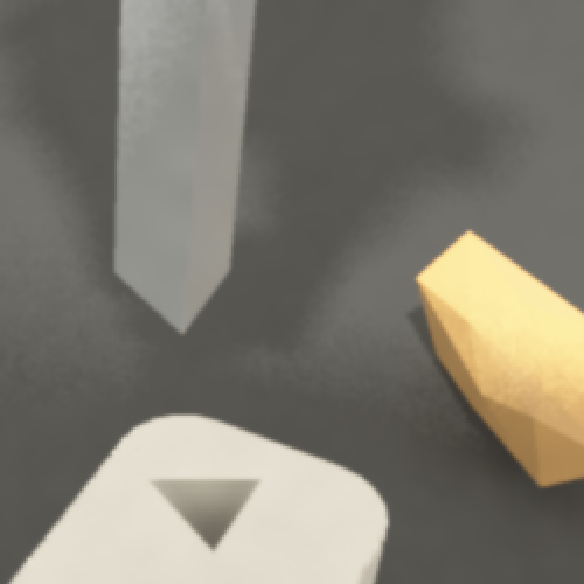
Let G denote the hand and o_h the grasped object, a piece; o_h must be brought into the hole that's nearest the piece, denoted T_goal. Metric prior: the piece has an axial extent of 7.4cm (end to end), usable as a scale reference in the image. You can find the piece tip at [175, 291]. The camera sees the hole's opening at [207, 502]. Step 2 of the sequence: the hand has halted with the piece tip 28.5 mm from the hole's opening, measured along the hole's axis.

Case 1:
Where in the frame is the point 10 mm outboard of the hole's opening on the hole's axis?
[213, 447]
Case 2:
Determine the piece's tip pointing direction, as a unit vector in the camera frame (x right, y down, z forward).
[-0.05, 0.69, 0.72]
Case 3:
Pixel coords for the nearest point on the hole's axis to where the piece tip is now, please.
[224, 334]
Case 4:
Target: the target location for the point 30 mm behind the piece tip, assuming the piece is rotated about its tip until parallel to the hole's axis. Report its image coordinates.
[190, 65]
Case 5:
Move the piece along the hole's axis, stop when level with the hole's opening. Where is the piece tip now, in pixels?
[164, 459]
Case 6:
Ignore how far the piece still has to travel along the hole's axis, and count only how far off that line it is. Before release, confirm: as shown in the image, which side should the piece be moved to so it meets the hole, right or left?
Right
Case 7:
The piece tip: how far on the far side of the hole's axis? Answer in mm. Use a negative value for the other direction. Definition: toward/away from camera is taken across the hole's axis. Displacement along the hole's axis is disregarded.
7.5
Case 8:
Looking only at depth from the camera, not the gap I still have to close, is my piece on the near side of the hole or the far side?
It's on the far side.
